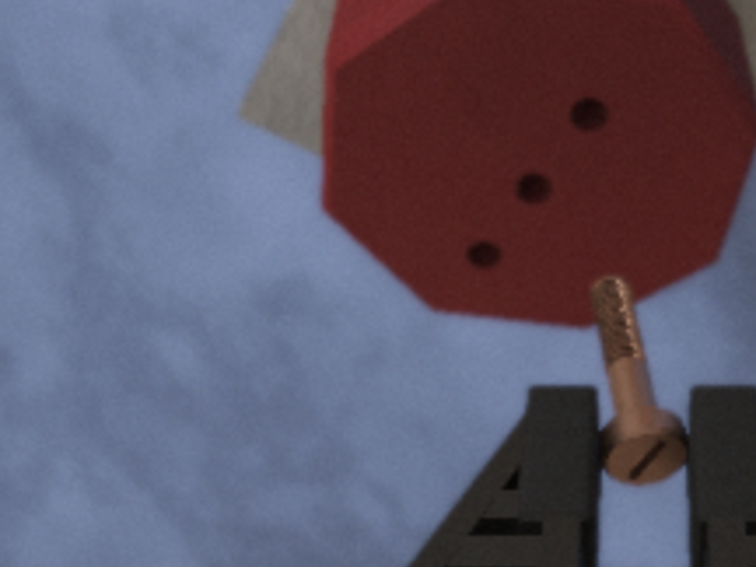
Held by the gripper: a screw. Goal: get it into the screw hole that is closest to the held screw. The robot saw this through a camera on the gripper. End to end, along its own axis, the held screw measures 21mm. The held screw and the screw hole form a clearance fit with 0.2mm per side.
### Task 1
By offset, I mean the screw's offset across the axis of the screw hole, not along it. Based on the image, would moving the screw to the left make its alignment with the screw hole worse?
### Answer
No

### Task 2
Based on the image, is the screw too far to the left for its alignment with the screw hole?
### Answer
No

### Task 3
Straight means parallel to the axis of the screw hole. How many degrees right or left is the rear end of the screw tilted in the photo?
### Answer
5.6° right.

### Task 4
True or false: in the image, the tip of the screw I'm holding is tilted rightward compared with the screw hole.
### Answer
False

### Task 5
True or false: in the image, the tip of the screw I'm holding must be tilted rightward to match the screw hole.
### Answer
True
